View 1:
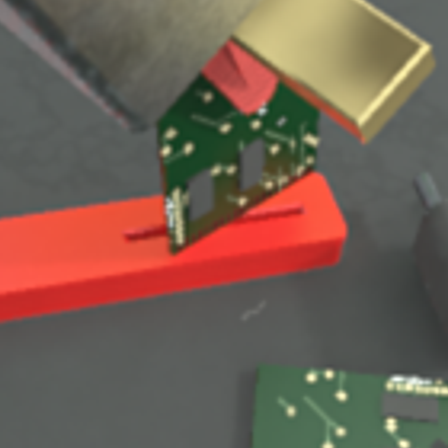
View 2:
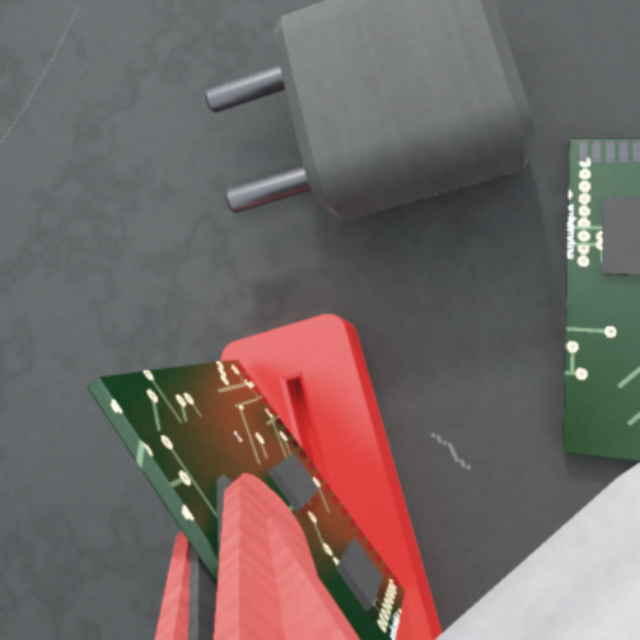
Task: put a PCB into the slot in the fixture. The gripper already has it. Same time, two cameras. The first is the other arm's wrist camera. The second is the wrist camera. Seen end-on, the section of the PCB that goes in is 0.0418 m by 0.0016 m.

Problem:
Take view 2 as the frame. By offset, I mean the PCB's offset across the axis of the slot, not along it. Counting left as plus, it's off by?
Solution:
1 mm
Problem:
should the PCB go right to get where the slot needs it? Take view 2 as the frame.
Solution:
yes
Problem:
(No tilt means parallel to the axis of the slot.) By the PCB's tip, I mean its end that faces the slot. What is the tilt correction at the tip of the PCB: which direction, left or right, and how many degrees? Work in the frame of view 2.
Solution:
Right, 3°
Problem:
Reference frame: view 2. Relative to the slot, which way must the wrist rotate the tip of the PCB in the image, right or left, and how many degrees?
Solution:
Right, 3 degrees
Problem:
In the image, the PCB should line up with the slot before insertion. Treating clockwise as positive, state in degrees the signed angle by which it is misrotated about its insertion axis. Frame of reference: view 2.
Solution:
-22°
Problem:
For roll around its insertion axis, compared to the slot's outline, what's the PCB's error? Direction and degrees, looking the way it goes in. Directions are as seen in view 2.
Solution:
Counterclockwise 22°
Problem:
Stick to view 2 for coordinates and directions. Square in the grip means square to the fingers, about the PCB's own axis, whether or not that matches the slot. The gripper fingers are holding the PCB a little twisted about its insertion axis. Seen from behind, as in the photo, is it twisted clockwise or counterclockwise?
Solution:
Clockwise
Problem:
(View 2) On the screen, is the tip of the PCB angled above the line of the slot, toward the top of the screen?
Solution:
Yes
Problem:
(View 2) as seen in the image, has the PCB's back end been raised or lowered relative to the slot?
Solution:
it's been lowered.
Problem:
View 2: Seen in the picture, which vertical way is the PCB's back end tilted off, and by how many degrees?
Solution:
Down, 5°
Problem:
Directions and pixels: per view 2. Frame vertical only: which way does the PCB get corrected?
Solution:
Toward the bottom
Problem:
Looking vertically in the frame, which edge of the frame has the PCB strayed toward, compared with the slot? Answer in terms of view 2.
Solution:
The top edge
